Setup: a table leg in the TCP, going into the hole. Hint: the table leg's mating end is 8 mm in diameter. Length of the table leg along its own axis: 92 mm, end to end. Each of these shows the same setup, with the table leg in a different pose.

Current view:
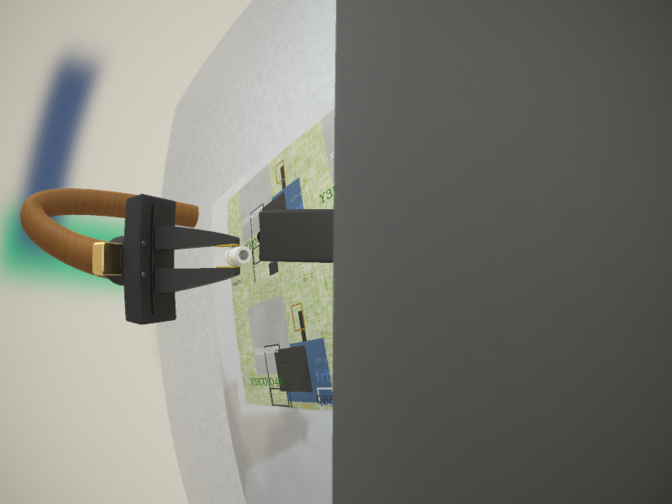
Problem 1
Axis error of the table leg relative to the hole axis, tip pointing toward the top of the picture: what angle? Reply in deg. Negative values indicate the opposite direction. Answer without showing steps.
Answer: 8

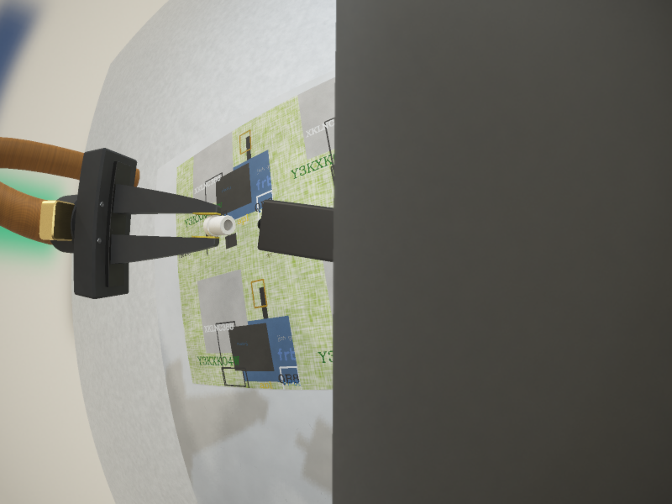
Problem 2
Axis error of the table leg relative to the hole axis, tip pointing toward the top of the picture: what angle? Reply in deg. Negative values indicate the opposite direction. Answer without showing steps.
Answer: 7

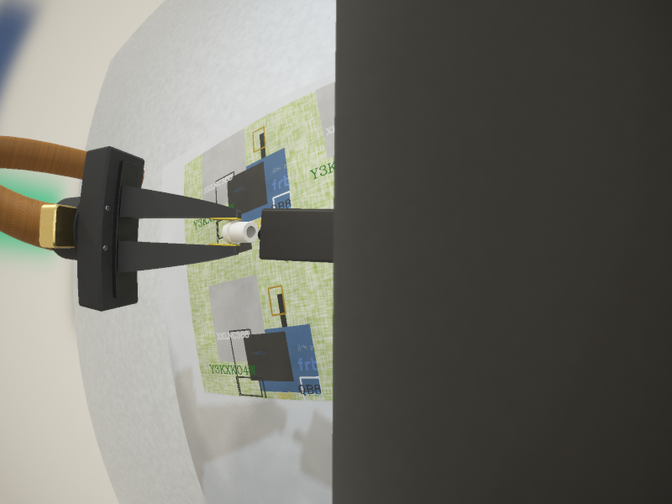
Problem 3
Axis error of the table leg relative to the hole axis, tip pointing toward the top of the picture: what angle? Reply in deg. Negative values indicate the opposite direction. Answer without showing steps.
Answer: 1

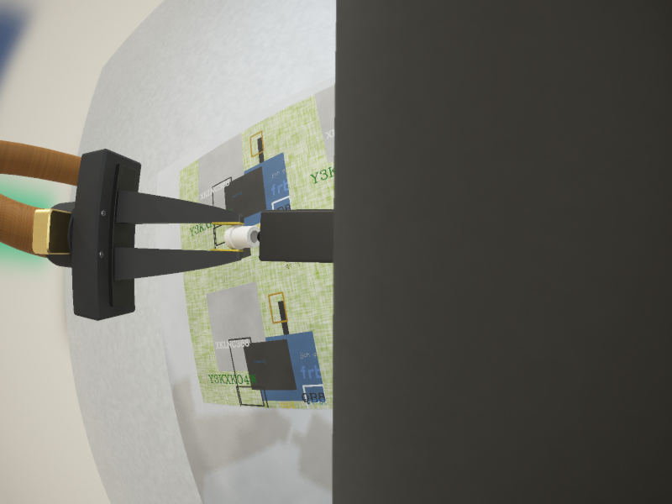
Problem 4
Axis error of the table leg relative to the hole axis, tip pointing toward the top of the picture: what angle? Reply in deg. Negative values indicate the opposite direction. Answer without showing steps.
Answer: 1

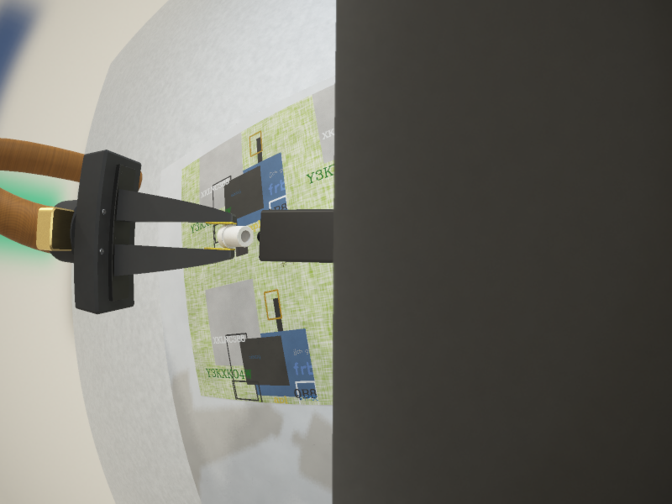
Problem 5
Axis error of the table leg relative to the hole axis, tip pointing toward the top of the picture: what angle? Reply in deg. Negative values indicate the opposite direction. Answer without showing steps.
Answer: 0

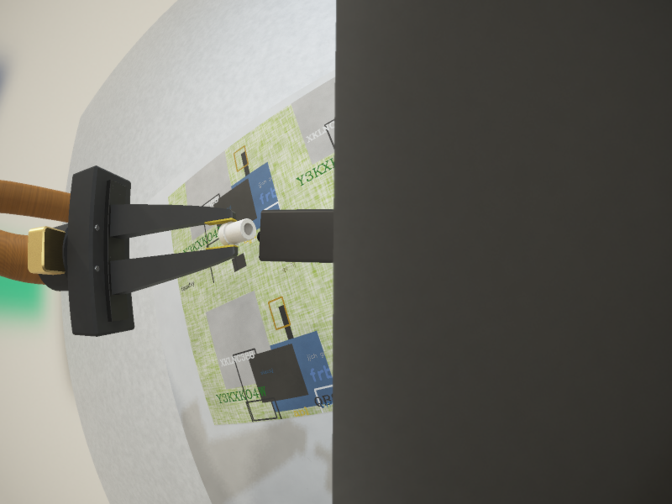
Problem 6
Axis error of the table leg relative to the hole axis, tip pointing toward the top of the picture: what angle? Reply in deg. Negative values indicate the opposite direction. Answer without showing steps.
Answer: 9

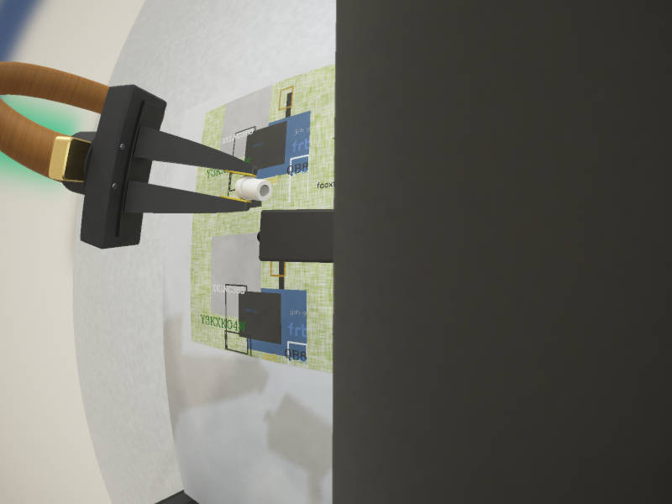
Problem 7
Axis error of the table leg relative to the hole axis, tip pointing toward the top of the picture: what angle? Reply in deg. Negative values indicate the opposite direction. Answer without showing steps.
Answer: -12

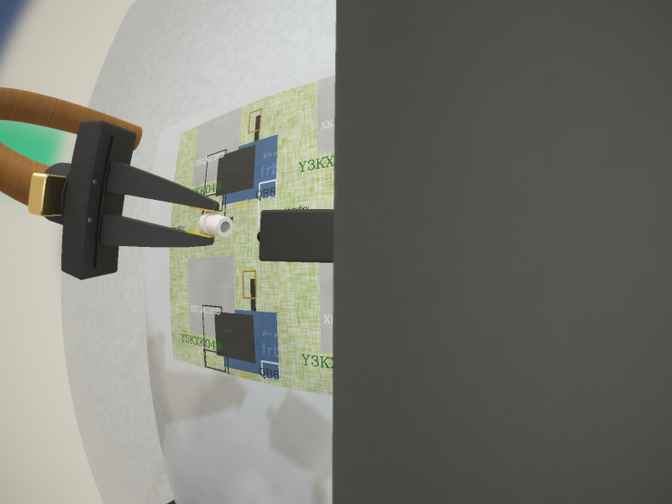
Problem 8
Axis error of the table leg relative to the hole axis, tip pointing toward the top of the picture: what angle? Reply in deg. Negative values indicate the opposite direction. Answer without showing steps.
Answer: -10
